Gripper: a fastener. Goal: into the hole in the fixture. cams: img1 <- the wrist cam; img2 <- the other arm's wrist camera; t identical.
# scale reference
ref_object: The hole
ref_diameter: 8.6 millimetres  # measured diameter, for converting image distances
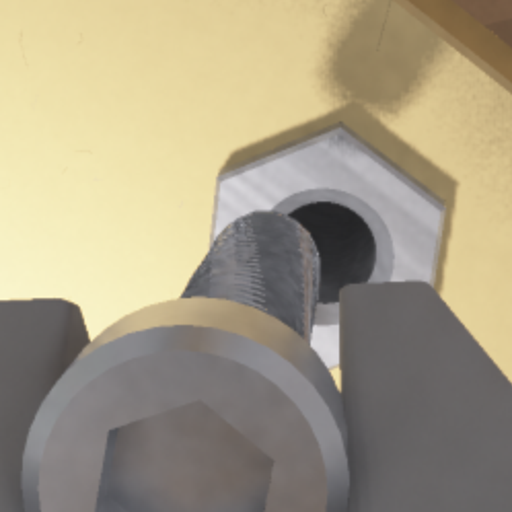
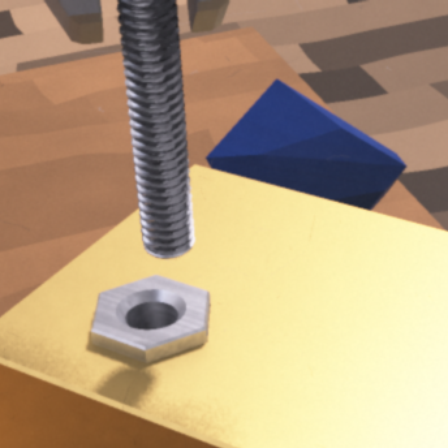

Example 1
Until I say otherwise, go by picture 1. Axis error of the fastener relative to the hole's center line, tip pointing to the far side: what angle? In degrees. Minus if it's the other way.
6
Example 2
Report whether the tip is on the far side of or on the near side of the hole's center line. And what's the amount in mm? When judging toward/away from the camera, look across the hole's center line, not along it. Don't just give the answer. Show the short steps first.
Picture 1: tip at x=265, y=265, hole at x=323, y=257
Picture 2: tip at x=168, y=244, hole at x=151, y=309
Let g be the gap along the axis, d the offset away from picture 1's camera, and s the offset to the right in picture 1
s ≈ -4.1 mm
In picture 1 it looks 1.0 mm out along the axis: 0.27 g + 0.96 d + 0.06 s = 1.0
In picture 2 it looks 9.3 mm out along the axis: 0.83 g + 0.55 d + 0.1 s = 9.3
Solving: g = 13.3 mm, d = -2.4 mm
Final answer: 2.4 mm to the near side
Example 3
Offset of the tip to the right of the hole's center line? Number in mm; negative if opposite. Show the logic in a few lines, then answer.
Tip at x=265, y=265, hole at x=323, y=257
Gap along the axis ≈ 13.4 mm
Pushed straight in, it lands at x=276, y=218
Its miss has a component of 52.4 px left
Scale that way ≈ 12.65 px/mm
Offset = 52.4 / 12.65 = 4.1 mm
Final answer: -4.1
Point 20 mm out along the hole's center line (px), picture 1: x=314, y=337
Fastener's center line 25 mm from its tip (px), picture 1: x=238, y=340
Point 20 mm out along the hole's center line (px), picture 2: x=139, y=196
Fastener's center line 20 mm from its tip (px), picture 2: x=158, y=127
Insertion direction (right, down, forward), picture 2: [0.06, 0.73, 0.68]
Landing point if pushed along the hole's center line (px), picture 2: x=174, y=318
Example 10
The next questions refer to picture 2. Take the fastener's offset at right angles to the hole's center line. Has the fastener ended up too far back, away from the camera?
No
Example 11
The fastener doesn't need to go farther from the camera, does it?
Yes, it does.
